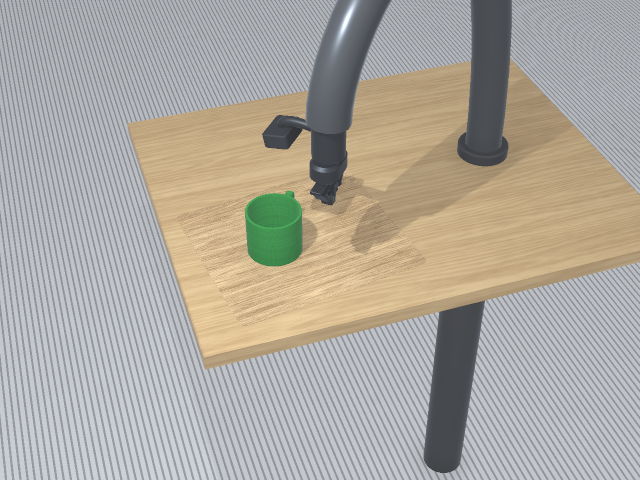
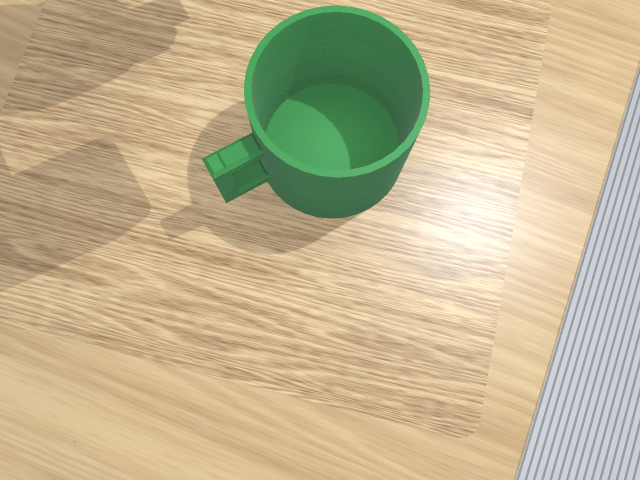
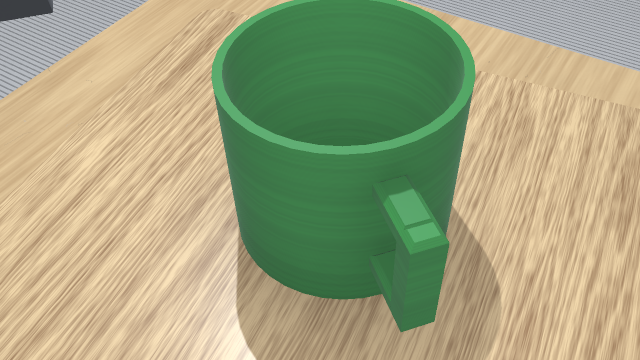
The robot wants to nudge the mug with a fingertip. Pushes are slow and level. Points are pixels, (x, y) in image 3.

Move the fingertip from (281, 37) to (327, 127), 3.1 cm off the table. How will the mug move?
It slides along with almost no turn.
